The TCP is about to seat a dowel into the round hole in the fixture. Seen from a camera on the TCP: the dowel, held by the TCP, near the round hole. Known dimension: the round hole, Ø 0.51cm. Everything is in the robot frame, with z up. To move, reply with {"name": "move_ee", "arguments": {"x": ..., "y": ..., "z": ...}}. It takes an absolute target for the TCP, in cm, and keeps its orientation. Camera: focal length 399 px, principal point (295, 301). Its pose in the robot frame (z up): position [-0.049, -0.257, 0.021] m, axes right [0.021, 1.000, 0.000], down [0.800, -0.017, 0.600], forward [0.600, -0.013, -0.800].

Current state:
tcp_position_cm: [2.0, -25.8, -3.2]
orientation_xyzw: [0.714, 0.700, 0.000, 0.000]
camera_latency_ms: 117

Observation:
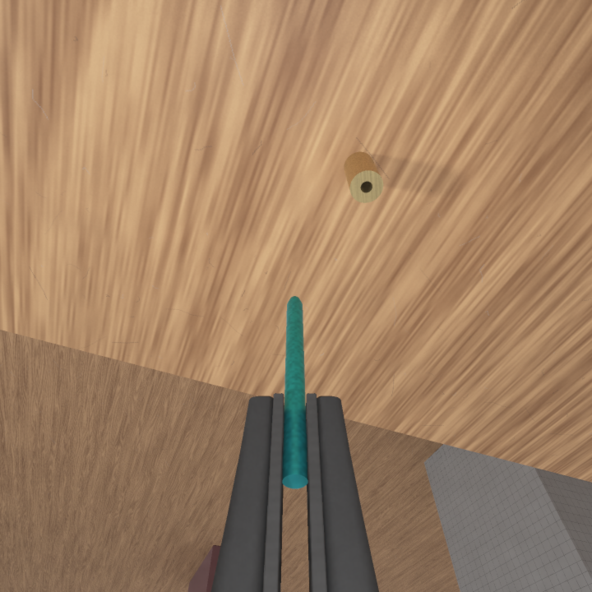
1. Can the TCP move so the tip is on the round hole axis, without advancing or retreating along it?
{"name": "move_ee", "arguments": {"x": 1.4, "y": -22.7, "z": -3.2}}
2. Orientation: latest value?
[0.714, 0.700, 0.000, 0.000]
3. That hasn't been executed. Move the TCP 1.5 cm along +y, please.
{"name": "move_ee", "arguments": {"x": 2.0, "y": -24.3, "z": -3.2}}
